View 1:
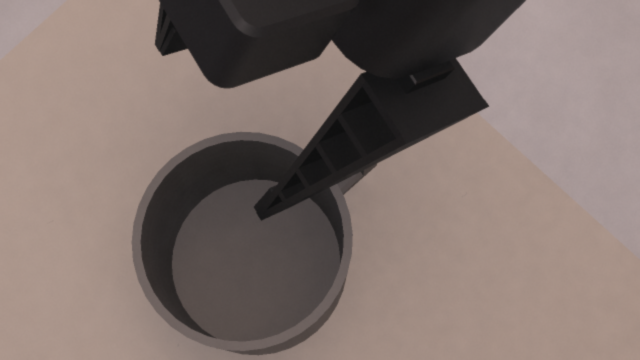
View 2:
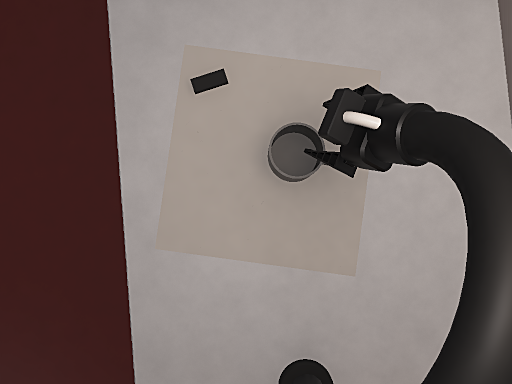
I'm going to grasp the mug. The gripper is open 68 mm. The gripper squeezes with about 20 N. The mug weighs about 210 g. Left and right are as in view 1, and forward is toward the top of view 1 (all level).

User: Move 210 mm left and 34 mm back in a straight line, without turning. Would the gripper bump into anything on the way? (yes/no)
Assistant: no
